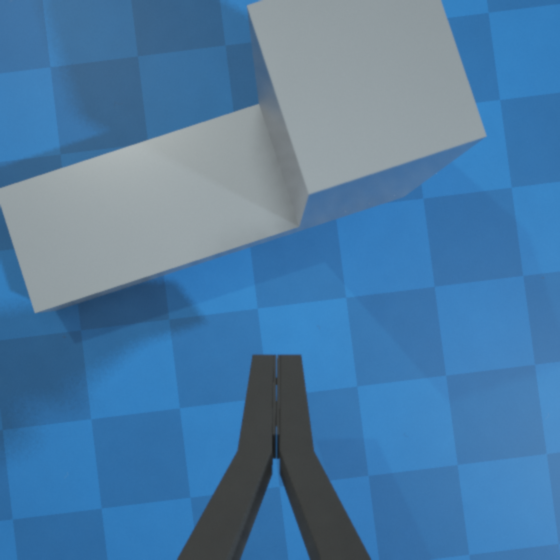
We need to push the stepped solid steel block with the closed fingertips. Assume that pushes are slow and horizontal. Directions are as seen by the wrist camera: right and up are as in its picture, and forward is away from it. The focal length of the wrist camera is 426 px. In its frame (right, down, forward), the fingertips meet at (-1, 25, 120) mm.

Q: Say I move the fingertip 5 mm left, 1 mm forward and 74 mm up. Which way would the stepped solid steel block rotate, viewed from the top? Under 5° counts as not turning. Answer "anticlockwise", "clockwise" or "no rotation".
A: no rotation
